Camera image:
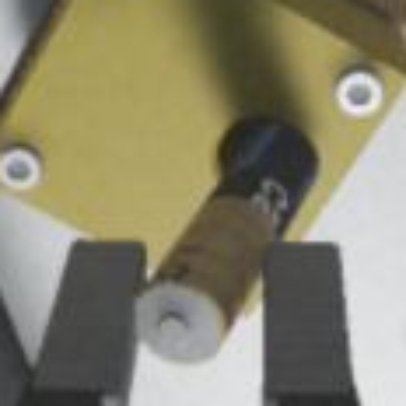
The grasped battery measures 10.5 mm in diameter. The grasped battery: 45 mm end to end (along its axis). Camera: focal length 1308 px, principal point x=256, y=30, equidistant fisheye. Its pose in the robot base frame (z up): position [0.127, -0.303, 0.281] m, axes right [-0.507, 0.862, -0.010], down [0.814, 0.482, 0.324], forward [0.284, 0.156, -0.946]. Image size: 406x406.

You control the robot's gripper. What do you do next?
Tilt the grasped battery's back end 15° to the right, pivoting on its tip. Shift the grasped battery 3.2 mm to the left. Then push it straight in.
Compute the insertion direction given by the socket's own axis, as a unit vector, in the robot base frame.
[0.00, 0.00, -1.00]
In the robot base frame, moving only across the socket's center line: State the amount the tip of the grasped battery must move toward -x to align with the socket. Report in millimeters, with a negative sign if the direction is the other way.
-1.9
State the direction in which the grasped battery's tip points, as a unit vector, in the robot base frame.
[-0.13, 0.22, -0.97]
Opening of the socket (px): x=258, y=157
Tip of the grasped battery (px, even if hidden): x=282, y=159
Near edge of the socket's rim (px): x=258, y=118
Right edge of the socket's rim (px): x=301, y=157
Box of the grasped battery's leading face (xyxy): [246, 124, 319, 193]
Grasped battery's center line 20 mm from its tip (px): x=240, y=225
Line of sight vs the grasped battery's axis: 28°
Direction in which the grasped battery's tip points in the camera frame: [0.27, -0.31, 0.91]
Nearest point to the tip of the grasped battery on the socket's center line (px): x=258, y=161
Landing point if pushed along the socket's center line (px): x=282, y=155
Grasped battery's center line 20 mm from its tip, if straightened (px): x=283, y=228
